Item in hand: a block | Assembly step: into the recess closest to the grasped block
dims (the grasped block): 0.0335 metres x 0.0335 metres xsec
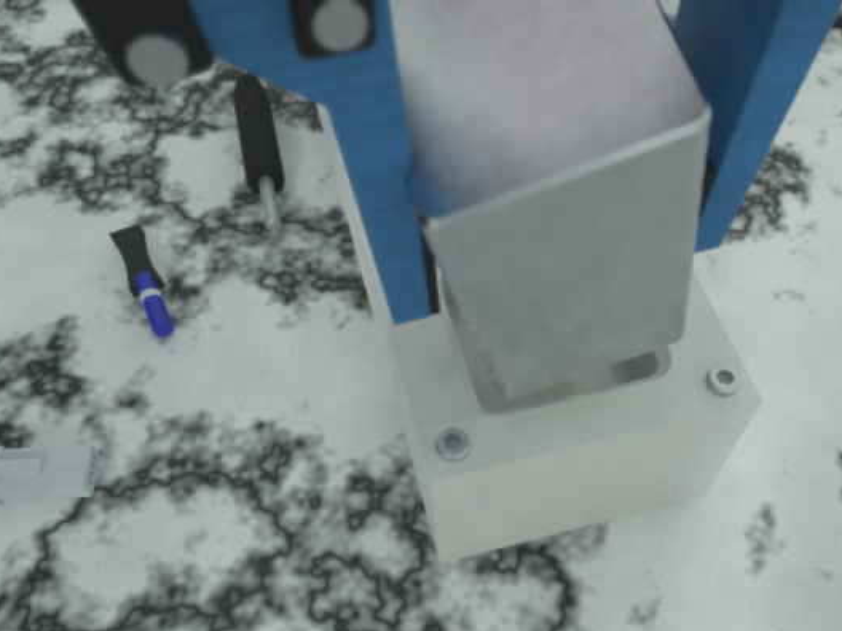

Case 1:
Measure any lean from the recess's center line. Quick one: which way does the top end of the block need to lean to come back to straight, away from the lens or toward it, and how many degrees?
Away from the lens, 13°
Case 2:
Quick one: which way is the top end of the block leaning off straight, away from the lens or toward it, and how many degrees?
Toward the lens, 13°
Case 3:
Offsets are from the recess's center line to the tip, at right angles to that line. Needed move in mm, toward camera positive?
-2 mm
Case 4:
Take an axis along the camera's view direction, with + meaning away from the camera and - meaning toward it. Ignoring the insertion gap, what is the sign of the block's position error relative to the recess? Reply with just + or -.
-
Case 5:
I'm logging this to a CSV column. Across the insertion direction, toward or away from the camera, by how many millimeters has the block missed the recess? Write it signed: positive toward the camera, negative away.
2
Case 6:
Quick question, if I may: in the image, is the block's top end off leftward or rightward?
It is off 10° leftward.
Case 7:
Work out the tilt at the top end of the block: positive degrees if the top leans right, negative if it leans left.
-10°
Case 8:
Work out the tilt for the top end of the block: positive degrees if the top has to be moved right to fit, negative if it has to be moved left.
+10°
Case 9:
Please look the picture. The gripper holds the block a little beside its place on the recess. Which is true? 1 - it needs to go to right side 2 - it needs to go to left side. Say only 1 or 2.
2
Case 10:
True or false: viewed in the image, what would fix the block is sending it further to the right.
False
